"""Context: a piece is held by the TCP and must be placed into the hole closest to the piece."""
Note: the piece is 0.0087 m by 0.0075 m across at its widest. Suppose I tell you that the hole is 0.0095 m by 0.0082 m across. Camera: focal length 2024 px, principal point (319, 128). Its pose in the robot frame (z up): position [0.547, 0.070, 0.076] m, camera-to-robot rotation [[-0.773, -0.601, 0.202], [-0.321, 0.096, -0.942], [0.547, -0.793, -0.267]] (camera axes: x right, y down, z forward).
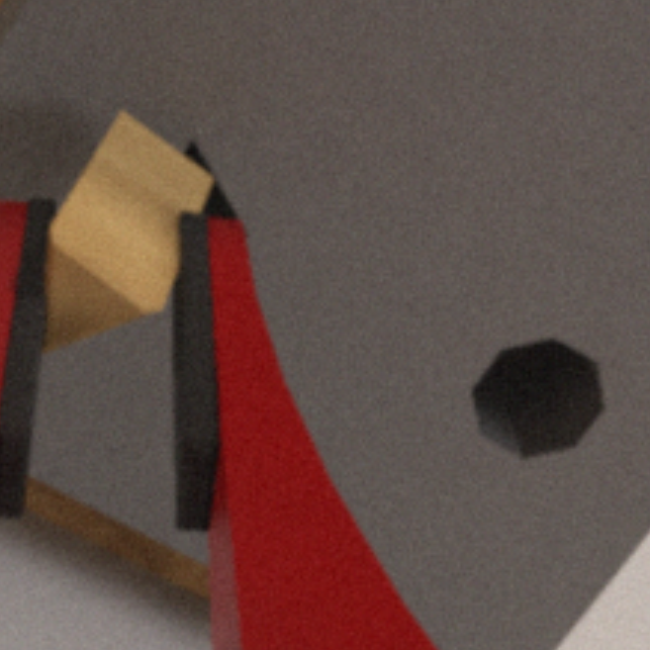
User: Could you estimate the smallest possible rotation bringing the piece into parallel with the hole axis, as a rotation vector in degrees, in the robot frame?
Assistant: [0, 0, 10]
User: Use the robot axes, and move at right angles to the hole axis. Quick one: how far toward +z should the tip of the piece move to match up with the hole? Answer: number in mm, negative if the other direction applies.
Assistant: -1.7
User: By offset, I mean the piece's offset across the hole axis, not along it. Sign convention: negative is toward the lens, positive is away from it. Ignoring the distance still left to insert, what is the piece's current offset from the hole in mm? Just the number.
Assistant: -4.1
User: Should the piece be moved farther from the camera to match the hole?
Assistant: Yes
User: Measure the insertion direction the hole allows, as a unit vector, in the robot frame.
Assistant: [0.46, -0.89, 0.00]
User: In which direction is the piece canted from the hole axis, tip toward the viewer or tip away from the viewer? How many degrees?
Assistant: away, 6°
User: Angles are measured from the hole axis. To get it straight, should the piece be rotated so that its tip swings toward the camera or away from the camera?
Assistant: Toward the camera
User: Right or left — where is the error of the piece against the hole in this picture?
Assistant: Left
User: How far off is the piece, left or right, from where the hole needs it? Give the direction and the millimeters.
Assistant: 3.1 mm left
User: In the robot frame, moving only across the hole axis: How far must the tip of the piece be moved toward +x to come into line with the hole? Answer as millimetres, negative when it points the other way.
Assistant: -4.3
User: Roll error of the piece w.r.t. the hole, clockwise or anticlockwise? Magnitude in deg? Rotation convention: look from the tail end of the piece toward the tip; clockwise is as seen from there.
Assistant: anticlockwise, 26°
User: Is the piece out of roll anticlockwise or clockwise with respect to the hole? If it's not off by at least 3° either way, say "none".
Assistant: anticlockwise
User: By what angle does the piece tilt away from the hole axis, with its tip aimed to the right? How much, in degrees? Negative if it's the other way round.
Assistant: 8
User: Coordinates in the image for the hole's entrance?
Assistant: (190, 203)
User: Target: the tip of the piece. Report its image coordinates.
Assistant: (149, 167)
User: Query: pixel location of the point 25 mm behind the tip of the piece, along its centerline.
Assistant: (92, 279)
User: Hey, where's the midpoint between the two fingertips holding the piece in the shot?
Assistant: (114, 241)
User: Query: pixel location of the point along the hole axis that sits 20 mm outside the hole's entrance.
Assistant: (195, 318)
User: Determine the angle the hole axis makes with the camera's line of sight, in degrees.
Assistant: 24°
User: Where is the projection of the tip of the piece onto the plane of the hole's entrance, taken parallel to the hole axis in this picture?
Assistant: (149, 156)
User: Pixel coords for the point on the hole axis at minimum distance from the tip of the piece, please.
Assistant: (191, 215)
